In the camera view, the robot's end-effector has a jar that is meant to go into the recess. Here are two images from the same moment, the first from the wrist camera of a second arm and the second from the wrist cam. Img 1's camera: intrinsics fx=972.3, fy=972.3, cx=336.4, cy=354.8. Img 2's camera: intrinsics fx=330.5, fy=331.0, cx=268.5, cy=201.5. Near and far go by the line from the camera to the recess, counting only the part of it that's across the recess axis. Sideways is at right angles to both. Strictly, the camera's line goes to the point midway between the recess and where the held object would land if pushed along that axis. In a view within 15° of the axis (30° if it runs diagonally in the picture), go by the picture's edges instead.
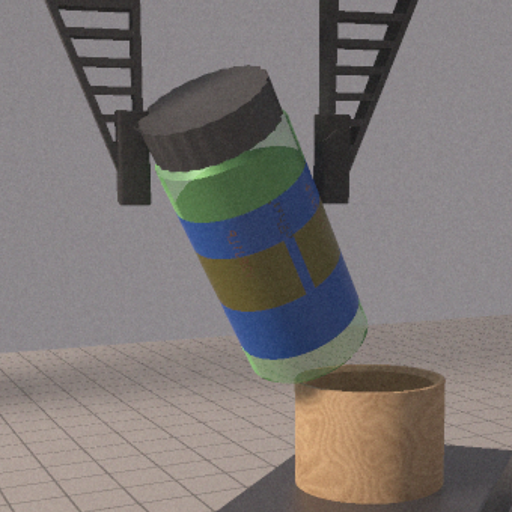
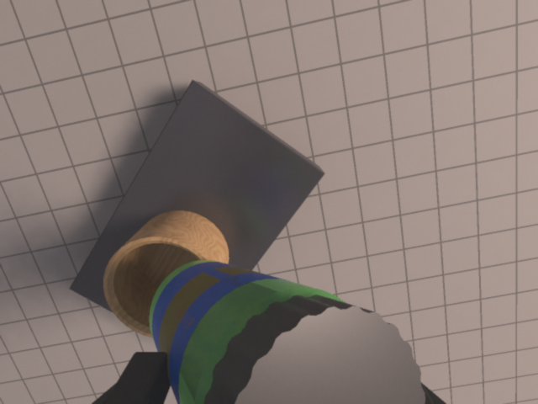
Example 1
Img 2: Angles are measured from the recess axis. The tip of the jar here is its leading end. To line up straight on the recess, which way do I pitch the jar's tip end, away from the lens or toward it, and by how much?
Toward the lens, 29.9°

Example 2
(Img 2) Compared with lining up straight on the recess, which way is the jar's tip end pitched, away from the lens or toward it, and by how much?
Away from the lens, 29.9°

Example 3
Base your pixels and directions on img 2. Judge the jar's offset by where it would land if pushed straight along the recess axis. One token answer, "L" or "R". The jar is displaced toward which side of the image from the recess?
R

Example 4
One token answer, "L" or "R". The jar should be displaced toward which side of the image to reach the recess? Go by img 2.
L

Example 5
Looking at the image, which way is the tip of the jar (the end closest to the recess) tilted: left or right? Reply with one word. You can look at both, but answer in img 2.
left

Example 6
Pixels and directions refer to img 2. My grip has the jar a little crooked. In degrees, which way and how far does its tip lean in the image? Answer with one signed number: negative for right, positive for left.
14.2°

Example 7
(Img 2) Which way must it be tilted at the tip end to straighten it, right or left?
right
